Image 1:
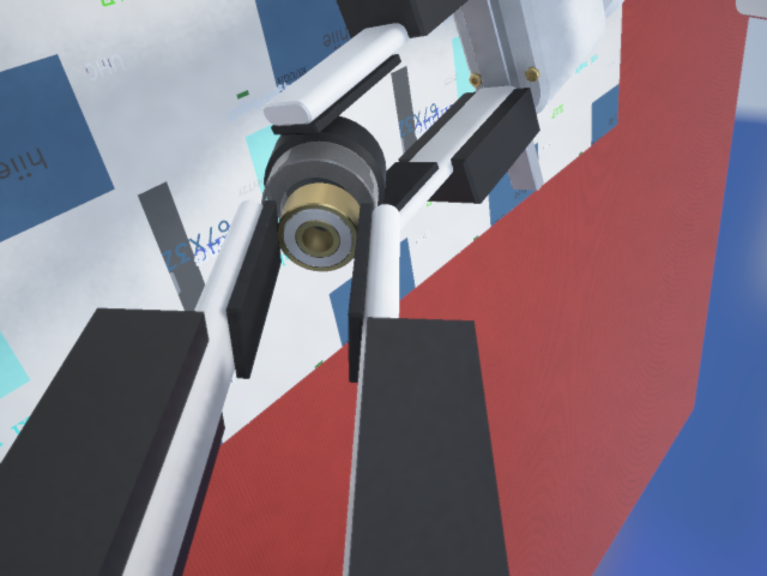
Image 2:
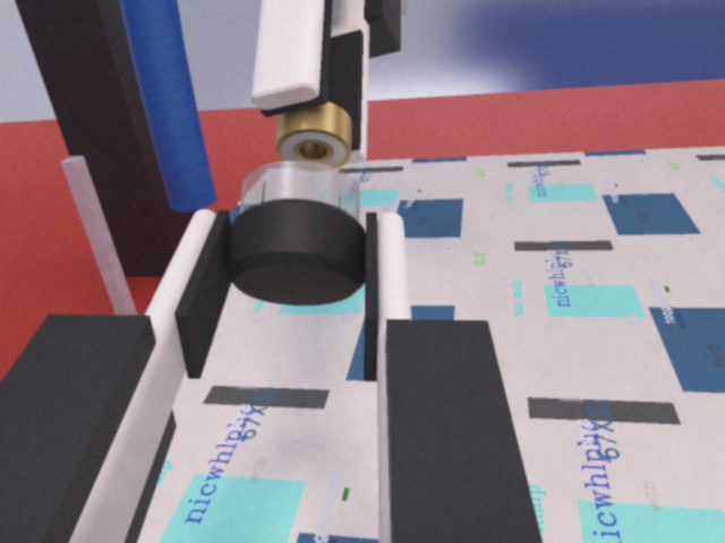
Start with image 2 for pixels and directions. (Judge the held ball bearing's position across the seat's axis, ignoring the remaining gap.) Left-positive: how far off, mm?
-2.1 mm

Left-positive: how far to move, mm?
2.1 mm

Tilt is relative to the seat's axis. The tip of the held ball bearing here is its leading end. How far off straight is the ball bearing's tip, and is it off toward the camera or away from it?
2°, toward the camera

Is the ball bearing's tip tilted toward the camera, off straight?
Yes.

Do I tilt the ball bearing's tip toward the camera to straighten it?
No.

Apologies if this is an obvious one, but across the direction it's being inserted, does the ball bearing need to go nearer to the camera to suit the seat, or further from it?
further
